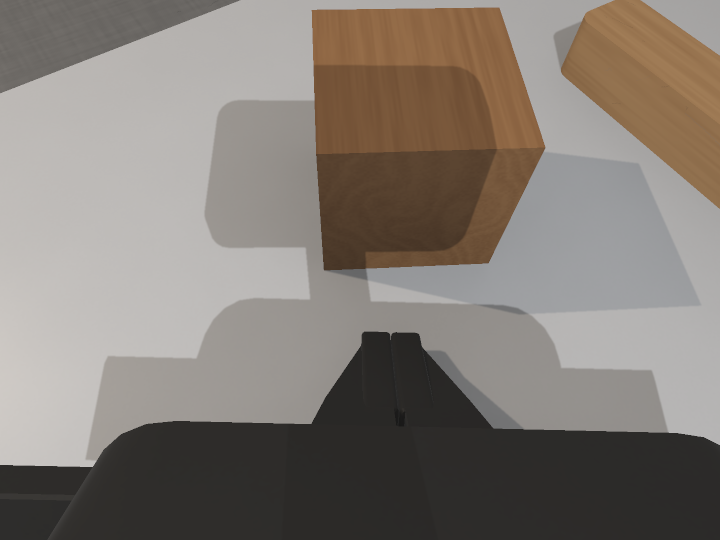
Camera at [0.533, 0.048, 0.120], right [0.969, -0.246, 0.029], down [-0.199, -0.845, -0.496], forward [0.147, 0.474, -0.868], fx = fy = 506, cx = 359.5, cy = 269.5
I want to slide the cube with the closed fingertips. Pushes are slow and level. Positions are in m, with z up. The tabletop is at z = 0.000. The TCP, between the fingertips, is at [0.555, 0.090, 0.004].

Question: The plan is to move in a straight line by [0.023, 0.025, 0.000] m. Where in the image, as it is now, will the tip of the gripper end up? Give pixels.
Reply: [446, 242]

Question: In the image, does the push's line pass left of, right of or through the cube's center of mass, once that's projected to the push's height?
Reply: Right of it

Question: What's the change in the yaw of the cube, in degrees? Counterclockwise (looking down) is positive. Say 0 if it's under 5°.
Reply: 10
